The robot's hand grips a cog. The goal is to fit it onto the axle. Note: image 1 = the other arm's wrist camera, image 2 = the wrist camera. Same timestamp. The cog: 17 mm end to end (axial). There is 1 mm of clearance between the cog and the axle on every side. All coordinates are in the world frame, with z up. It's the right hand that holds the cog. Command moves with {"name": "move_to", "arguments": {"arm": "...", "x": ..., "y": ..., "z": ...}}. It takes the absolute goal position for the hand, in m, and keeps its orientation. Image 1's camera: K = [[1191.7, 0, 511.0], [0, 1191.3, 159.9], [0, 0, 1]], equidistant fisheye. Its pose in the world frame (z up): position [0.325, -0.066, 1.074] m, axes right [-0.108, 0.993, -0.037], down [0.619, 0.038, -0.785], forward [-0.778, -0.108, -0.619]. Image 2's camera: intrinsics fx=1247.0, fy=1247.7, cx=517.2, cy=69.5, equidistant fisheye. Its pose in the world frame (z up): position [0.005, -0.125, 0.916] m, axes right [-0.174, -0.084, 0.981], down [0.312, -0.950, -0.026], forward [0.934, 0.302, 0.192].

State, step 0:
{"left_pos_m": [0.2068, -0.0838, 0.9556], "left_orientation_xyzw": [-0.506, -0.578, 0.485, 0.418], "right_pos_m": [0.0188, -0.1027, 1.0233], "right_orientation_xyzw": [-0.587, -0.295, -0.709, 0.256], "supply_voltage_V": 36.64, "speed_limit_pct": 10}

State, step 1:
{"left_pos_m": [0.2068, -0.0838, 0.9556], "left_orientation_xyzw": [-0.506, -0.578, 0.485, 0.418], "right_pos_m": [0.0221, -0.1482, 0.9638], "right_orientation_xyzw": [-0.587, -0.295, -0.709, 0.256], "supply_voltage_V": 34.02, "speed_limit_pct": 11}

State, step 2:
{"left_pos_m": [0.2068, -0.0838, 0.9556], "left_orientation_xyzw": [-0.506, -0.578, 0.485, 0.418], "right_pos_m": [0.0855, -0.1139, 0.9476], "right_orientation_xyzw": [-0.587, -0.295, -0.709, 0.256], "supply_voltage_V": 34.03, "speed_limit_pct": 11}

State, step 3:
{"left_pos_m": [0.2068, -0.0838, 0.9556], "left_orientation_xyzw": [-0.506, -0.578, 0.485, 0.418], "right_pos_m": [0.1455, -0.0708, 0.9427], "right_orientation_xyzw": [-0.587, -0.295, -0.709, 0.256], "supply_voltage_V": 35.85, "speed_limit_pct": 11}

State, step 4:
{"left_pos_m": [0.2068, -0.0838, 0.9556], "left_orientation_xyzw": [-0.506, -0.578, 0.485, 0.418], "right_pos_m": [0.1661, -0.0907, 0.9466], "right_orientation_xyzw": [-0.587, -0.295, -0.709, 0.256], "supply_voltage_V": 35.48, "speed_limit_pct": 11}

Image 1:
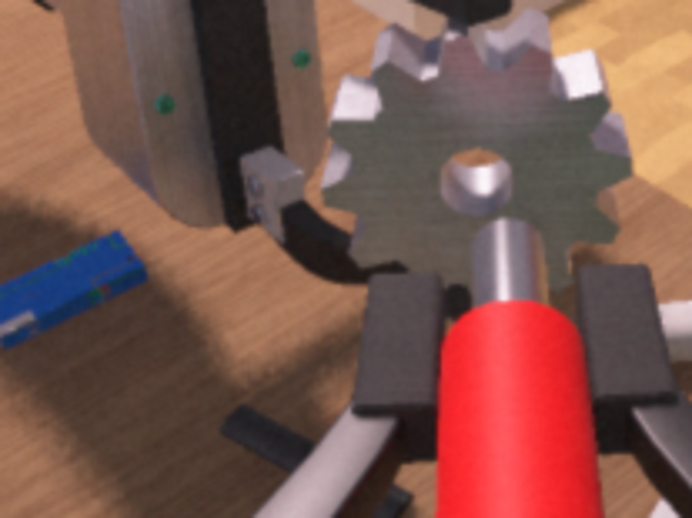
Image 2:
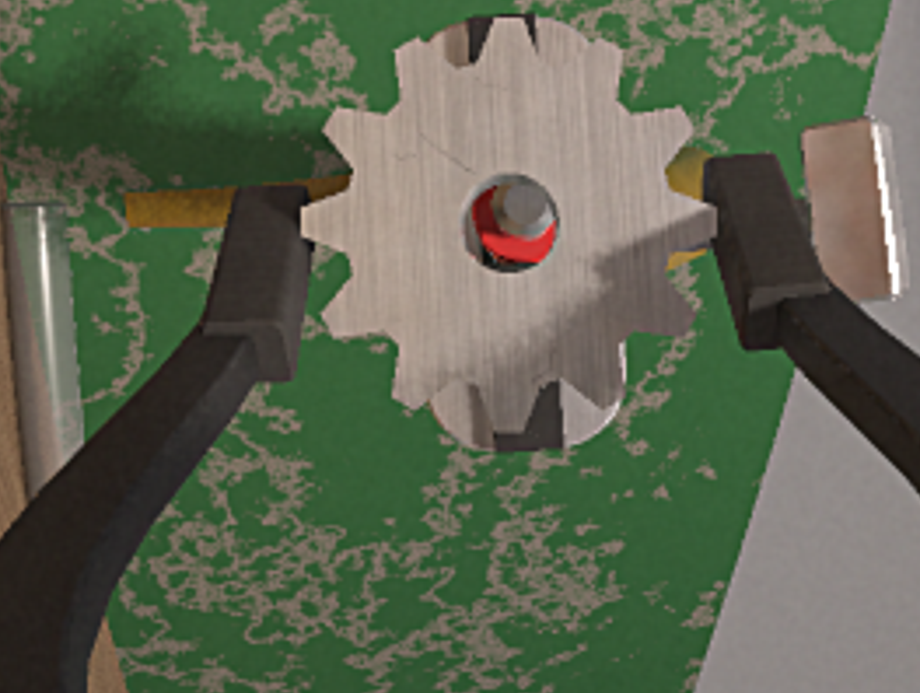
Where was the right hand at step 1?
[0.0221, -0.1482, 0.9638]
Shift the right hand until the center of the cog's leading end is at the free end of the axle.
{"name": "move_to", "arguments": {"arm": "right", "x": 0.1881, "y": -0.0827, "z": 0.9536}}
